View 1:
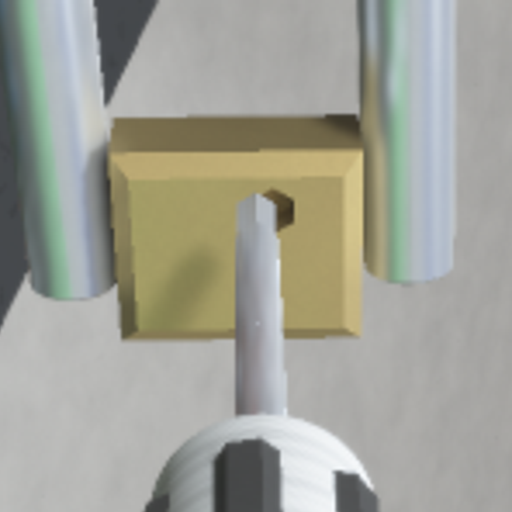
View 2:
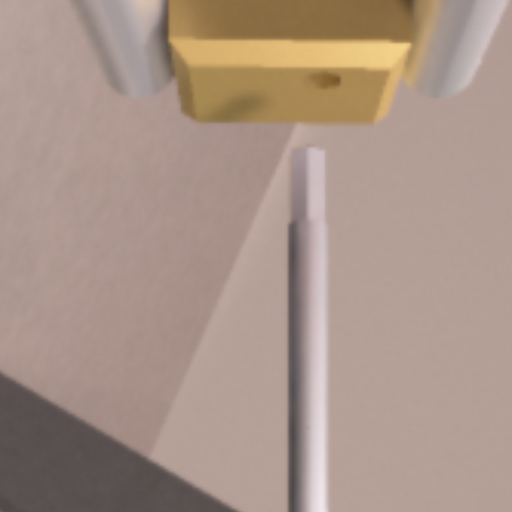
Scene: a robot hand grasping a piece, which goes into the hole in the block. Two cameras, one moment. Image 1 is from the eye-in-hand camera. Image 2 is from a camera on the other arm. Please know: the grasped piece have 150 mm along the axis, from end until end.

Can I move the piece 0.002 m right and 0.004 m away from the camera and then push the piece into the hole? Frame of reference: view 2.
Yes. It's already straight, so go ahead.
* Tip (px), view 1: (255,212)
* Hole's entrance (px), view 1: (273,211)
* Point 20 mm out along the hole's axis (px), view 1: (276,272)
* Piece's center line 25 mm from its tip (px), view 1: (257,294)
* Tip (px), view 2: (307,150)
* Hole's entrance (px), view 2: (321,80)
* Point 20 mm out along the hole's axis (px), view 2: (322,225)
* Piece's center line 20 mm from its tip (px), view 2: (307,299)
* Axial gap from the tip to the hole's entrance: 0.011 m
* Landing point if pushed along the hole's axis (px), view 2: (307,68)
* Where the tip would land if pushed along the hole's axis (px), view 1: (255,180)
